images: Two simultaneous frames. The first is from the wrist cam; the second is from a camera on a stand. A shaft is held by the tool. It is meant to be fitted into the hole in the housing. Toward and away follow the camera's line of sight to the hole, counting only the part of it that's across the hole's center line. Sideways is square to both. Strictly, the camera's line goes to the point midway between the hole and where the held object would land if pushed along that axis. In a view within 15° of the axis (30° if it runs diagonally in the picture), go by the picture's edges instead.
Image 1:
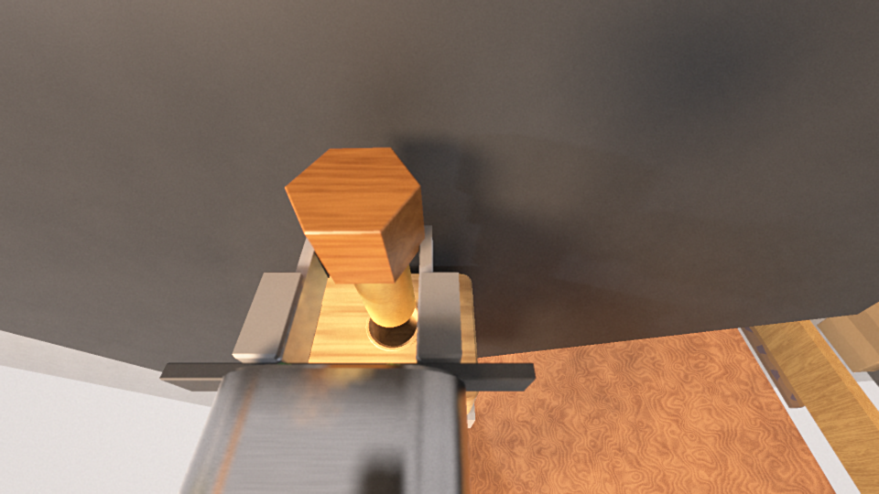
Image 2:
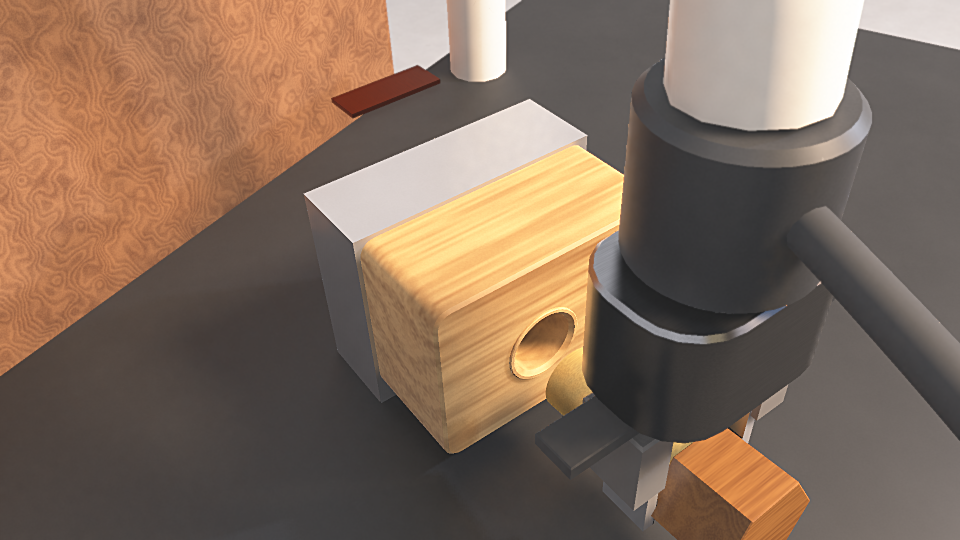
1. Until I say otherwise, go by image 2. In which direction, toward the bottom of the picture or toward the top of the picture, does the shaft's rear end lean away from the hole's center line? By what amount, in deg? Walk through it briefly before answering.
Leading end at [572, 376]
50 mm back along its center line: [656, 446]
If it were straight, that would be at [654, 451]
The difference has a component of 4.9 px toward the top of the picture
At about 2.5 px/mm, that's 4.9 / 2.5 = 2.0 mm
Its rear end leans asin(2.0 / 50) = 2° that way, so its leading end points toward the bottom of the picture
Final answer: 2° up

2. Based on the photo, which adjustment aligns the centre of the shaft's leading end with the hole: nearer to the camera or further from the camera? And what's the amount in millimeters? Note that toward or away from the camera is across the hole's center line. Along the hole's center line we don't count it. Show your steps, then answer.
Image 2: leading end at [572, 376], hole at [545, 344]
Image 1: leading end at [391, 304], hole at [394, 322]
Let g be the gap along the axis, d the offset away from image 2's camera, and s the offset downward in image 2
s ≈ 2.4 mm
In image 2 it looks 18.0 mm out along the axis: 0.85 g + 0.52 d = 18.0
In image 1 it looks 11.8 mm out along the axis: 0.42 g + 0.89 d + 0.2 s = 11.8
Solving: g = 18.8 mm, d = 3.8 mm
Final answer: 3.8 mm nearer

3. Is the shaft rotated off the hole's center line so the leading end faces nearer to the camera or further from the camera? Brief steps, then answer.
If it were straight, the shaft would be seen about 61° from end-on
It's seen about 60° from end-on
Its rear end leans 61 - 60 = 1° nearer to the camera, so its leading end points further from the camera
Final answer: further

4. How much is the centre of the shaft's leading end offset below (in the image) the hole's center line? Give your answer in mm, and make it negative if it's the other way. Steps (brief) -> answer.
Leading end at [572, 376], hole at [545, 344]
Gap along the axis ≈ 18.8 mm
Pushed straight in, it lands at [544, 351]
Its miss has a component of 5.4 px toward the bottom of the picture
Scale that way ≈ 2.23 px/mm
Offset = 5.4 / 2.23 = 2.4 mm
Final answer: 2.4

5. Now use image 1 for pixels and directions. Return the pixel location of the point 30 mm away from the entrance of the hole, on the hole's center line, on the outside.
[388, 302]

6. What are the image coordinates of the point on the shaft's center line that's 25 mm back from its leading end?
[385, 286]

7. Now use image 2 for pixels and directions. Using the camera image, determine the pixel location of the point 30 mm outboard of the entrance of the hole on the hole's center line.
[590, 385]

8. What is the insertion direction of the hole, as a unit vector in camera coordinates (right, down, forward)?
[-0.59, -0.52, 0.62]

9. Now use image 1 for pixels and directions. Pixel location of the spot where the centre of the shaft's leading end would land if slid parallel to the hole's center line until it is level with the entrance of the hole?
[395, 316]
